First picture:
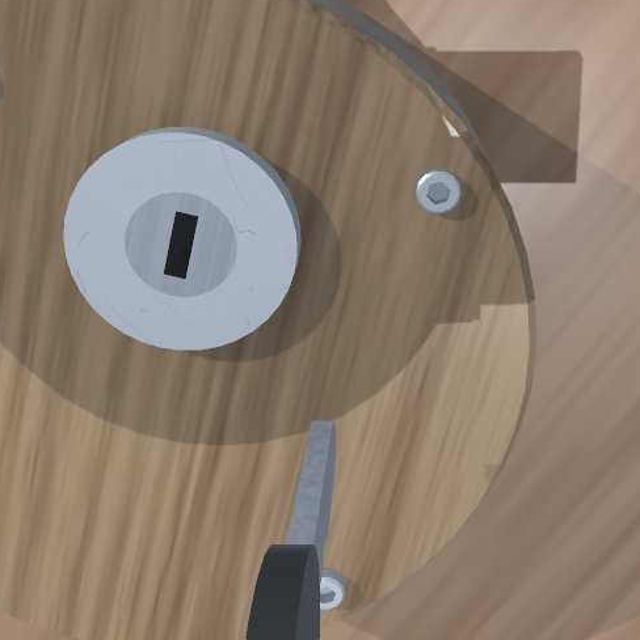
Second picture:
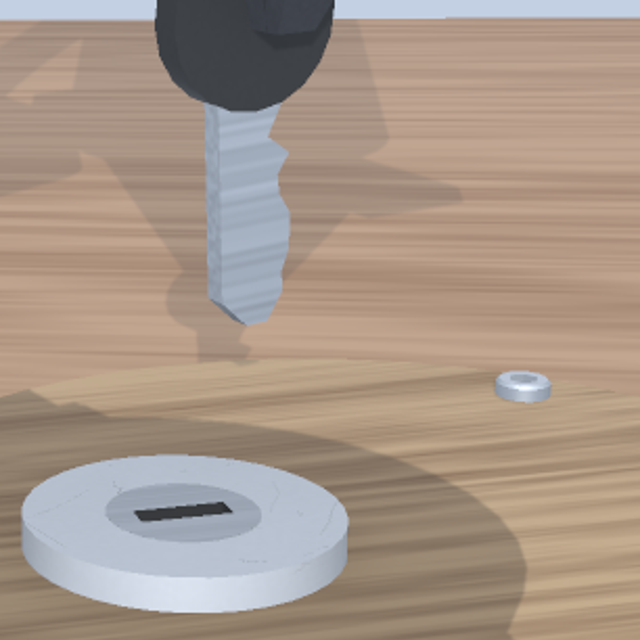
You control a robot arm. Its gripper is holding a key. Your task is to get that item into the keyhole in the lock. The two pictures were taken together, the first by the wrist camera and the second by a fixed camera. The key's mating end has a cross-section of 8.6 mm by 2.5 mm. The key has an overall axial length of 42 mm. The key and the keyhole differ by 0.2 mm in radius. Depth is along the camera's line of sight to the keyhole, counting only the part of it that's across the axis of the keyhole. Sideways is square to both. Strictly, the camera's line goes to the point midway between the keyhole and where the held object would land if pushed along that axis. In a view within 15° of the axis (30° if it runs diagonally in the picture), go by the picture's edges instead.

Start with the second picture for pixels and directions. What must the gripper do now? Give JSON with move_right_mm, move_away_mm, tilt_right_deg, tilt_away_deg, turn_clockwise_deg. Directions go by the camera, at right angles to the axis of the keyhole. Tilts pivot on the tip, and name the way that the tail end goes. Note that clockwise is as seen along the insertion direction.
{"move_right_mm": -6.2, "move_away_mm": -28.3, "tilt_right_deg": 2, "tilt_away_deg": 1, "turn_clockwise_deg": 15}
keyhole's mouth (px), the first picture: (180, 245)
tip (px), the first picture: (325, 438)
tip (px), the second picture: (249, 320)
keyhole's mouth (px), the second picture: (183, 512)
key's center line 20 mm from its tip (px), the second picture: (247, 135)
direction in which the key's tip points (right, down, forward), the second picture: [0.07, 0.96, 0.29]
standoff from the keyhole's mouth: 0.010 m
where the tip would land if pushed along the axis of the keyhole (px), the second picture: (248, 413)
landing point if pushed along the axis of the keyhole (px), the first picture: (333, 390)
